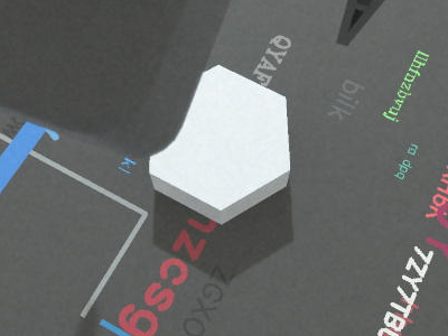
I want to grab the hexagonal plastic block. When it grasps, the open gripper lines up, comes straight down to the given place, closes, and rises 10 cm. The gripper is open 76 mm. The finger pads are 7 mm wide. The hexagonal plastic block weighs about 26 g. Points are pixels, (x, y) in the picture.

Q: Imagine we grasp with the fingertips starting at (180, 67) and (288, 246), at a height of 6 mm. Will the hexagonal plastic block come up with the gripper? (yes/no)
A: yes
